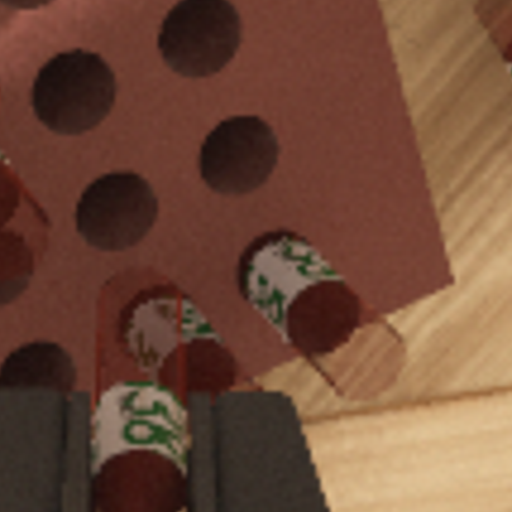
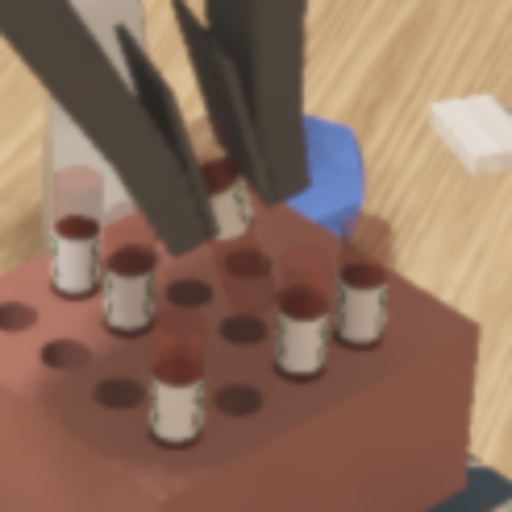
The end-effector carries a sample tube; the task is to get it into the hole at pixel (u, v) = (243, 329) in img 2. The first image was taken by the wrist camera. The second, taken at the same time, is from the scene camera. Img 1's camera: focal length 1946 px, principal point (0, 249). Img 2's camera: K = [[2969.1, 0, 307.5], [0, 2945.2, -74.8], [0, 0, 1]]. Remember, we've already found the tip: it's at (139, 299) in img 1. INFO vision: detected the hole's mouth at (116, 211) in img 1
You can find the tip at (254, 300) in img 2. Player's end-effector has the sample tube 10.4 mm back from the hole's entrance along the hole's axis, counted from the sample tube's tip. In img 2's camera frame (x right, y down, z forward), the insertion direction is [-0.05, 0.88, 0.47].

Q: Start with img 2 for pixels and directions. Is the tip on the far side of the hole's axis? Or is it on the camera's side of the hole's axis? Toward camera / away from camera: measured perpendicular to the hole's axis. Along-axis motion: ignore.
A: Camera's side
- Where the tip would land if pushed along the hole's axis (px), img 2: (251, 347)
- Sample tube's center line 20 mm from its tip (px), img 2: (229, 225)
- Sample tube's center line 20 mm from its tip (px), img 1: (139, 411)
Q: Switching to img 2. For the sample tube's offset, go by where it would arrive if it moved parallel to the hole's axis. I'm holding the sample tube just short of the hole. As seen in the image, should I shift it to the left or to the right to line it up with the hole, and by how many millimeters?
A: To the left, 2 mm
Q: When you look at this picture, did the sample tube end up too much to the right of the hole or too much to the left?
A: right
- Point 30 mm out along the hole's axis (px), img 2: (250, 190)
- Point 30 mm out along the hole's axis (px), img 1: (218, 330)
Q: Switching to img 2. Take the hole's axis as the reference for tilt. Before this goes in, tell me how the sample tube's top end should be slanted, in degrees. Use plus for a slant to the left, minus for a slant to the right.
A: -14.2°
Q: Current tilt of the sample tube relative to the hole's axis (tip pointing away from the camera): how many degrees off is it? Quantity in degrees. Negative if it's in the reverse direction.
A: 14.2
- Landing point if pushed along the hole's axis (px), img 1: (108, 260)
